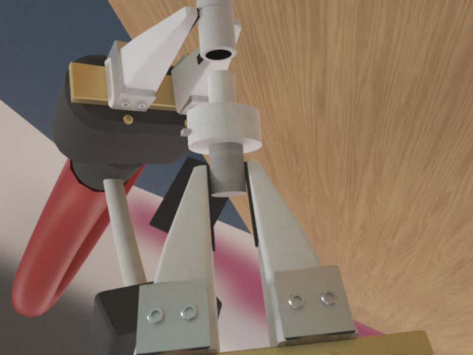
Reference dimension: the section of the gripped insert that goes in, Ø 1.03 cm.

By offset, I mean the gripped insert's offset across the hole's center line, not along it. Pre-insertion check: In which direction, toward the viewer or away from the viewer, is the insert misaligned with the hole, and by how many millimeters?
Toward the viewer, 6.2 mm
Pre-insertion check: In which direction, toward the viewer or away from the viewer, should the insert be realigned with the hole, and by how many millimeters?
Away from the viewer, 6.2 mm
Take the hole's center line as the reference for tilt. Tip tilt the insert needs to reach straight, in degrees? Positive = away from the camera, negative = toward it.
-7°
